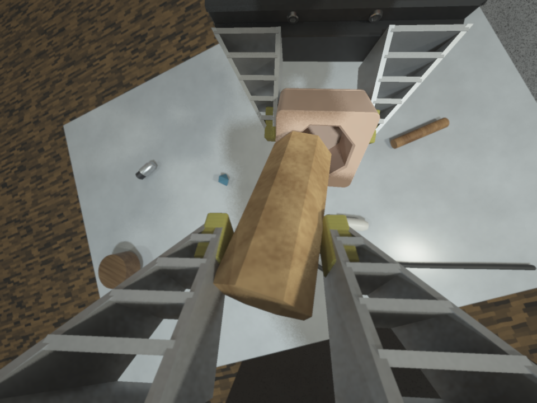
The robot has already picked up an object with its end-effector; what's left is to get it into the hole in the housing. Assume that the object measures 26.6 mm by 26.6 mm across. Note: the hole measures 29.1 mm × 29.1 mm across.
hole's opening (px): x=318, y=155
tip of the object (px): x=300, y=158
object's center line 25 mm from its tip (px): x=289, y=196
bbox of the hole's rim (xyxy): [288, 126, 351, 177]
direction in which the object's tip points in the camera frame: [0.28, -0.76, 0.59]
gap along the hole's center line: 2.5 mm
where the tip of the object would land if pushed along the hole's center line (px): x=300, y=154
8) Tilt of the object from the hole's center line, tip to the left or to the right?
right
